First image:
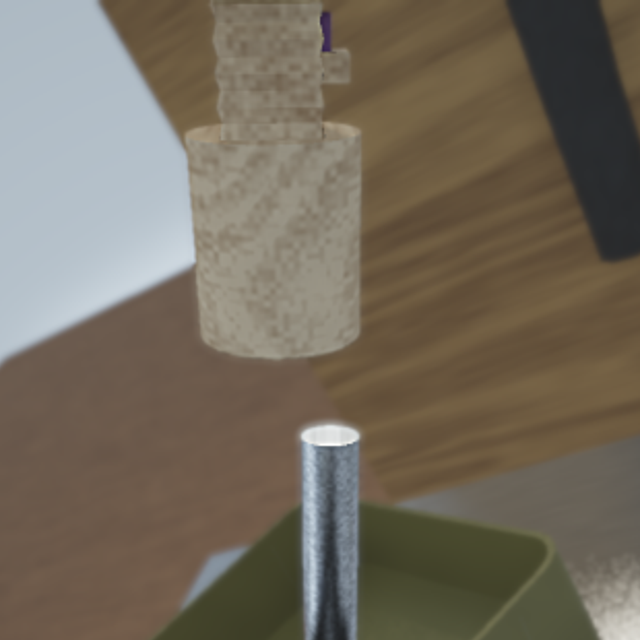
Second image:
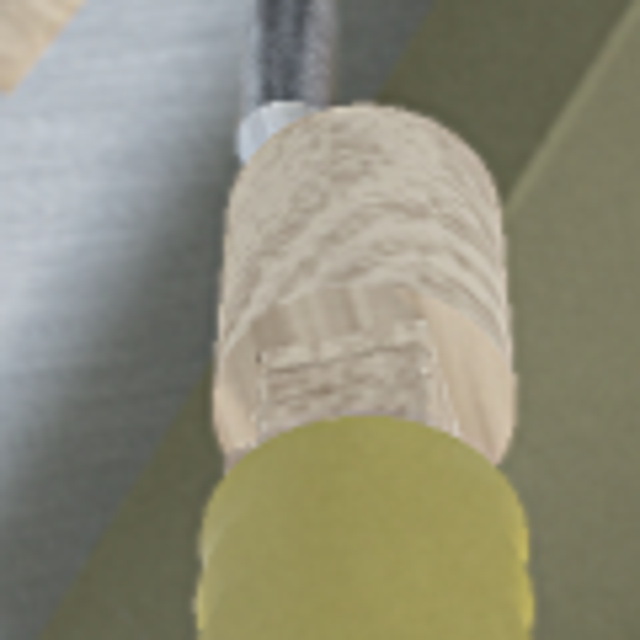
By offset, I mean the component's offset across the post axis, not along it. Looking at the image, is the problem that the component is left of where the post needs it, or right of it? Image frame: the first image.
It's left of it.
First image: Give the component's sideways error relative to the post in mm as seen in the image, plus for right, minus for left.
-5.4 mm
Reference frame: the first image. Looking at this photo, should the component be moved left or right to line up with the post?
It should be moved right.
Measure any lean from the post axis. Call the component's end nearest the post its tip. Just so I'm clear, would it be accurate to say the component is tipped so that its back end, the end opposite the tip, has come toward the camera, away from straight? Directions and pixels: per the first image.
Yes
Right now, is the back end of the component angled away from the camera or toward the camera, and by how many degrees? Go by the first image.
Toward the camera, 3 degrees
